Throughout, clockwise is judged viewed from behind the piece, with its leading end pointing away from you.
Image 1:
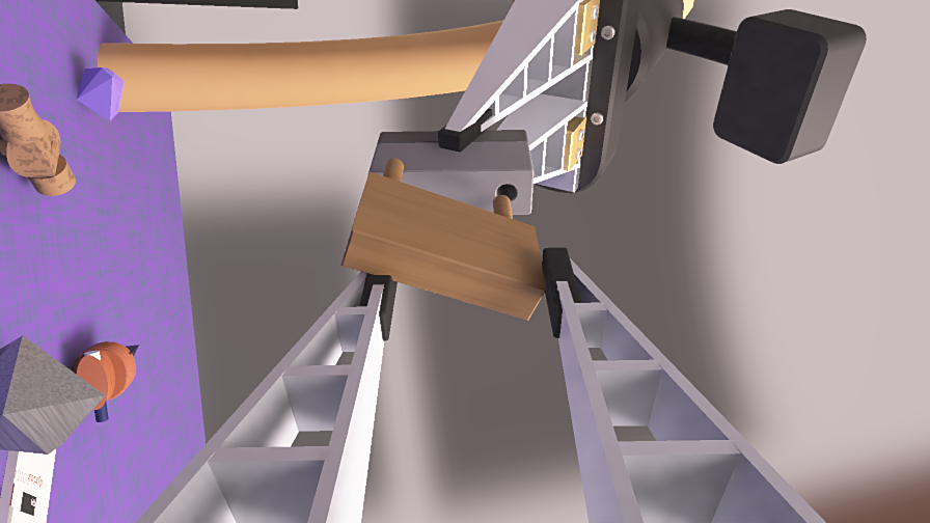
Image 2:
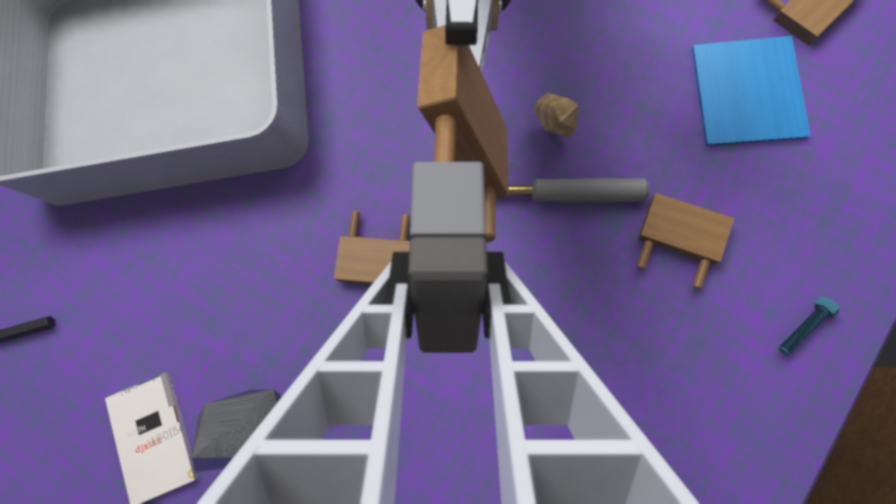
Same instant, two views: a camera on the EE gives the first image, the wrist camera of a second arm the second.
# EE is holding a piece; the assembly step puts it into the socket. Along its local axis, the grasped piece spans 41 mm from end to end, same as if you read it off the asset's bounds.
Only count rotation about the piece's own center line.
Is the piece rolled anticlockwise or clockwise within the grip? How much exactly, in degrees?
22° clockwise
